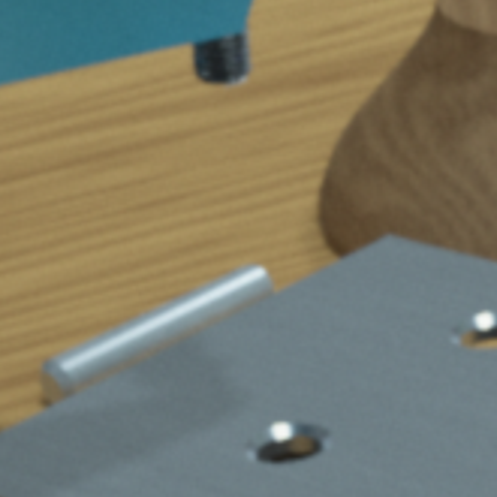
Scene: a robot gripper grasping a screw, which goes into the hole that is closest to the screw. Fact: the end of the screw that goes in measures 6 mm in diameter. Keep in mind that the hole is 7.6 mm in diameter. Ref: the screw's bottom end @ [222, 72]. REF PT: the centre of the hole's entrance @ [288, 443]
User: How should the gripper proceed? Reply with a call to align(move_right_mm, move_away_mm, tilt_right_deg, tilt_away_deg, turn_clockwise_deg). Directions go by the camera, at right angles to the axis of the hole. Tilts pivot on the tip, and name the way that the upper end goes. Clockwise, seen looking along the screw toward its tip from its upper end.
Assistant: align(0.9, -1.7, -4, 13, 0)
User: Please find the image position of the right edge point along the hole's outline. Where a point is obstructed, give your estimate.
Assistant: [322, 438]
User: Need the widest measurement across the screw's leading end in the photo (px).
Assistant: 57
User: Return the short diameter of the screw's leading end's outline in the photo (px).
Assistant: 30
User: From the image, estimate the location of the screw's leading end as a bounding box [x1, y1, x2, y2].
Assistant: [194, 56, 250, 87]
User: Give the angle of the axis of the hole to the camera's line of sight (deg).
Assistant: 65
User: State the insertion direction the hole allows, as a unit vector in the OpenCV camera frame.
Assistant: [0.09, 0.84, 0.53]
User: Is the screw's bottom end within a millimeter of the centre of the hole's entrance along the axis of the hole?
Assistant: no
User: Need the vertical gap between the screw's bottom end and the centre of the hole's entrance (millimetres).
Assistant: 41.2
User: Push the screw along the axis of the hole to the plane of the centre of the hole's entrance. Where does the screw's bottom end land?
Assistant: [278, 437]
